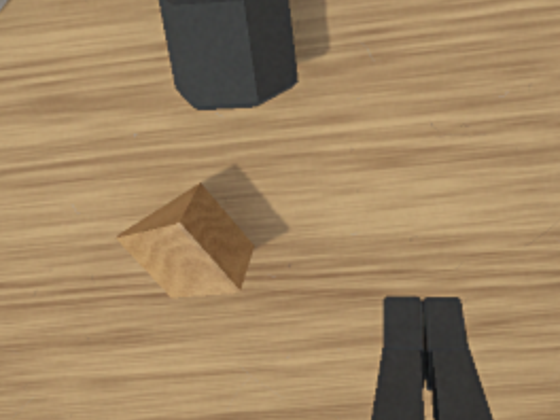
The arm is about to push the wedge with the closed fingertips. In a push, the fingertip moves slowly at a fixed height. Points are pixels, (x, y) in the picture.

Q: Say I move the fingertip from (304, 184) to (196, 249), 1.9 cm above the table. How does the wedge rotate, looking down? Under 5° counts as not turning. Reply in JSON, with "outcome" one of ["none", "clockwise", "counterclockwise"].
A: {"outcome": "none"}
